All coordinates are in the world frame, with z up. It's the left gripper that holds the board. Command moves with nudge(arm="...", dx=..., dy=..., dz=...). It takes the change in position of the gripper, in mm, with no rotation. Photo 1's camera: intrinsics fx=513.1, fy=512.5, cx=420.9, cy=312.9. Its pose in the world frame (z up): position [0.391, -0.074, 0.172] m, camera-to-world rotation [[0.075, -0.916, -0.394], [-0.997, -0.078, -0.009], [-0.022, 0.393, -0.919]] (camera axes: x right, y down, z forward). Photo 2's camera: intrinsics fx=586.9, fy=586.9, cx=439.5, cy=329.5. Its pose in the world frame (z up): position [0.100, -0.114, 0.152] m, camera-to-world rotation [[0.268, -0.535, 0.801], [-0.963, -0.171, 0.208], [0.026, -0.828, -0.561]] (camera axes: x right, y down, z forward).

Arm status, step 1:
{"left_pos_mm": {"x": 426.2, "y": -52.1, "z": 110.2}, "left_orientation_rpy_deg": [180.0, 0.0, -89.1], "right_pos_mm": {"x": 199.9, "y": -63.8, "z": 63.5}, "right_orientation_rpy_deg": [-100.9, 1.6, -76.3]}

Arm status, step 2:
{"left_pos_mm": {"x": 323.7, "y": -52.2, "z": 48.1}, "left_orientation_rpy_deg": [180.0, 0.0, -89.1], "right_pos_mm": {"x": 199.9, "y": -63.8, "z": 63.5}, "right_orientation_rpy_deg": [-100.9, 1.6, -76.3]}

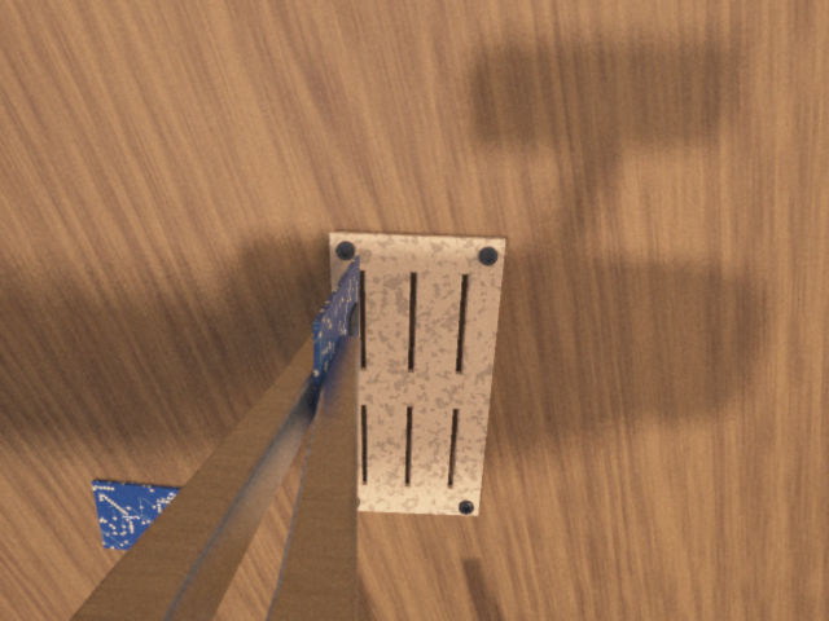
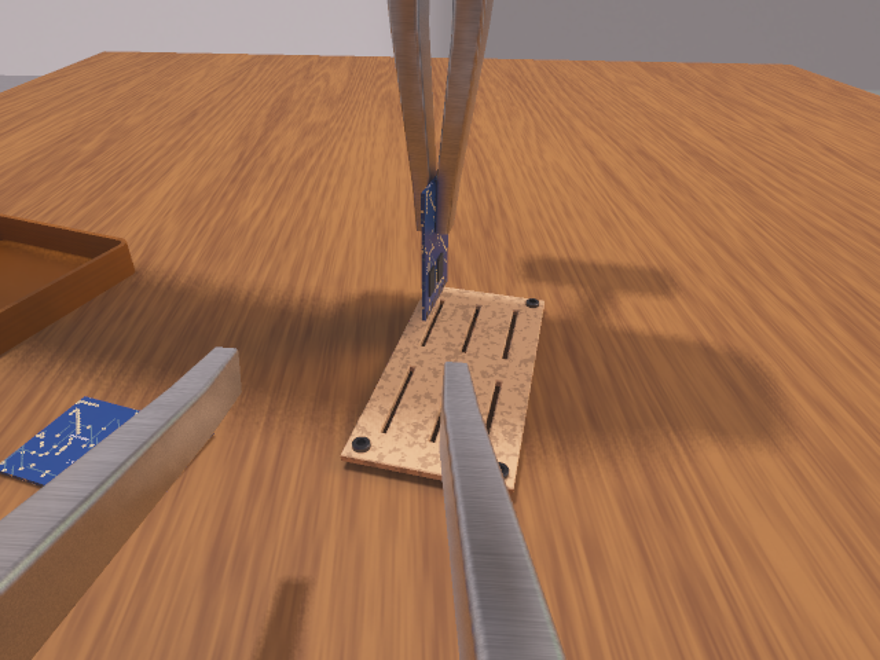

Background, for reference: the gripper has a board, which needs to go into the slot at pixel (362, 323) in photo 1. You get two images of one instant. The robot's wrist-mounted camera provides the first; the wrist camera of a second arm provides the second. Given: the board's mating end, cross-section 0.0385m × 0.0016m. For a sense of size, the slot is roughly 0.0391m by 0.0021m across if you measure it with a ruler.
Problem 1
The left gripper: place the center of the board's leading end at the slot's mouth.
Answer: nudge(arm="left", dx=-7.5, dy=-1.0, dz=-6.6)

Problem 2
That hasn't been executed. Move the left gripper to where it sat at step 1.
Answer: nudge(arm="left", dx=102.5, dy=0.1, dz=62.1)

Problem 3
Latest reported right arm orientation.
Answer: [-100.9, 1.6, -76.3]

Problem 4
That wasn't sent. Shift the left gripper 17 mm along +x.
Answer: nudge(arm="left", dx=17.0, dy=0.0, dz=0.0)
